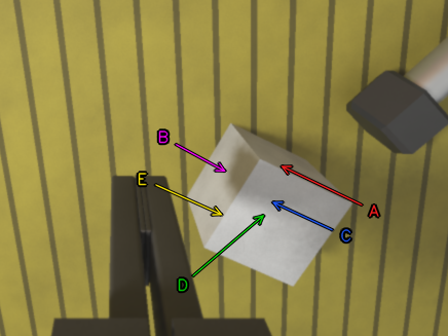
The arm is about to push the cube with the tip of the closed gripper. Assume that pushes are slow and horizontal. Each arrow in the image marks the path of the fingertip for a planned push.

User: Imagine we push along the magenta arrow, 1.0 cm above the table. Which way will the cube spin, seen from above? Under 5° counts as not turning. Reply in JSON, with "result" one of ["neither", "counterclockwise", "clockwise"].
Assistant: {"result": "neither"}

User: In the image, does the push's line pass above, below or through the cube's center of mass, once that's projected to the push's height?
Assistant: Through it

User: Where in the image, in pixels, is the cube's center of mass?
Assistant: (259, 199)

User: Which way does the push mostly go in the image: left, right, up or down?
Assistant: right

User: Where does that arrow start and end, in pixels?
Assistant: From (175, 144) to (224, 170)
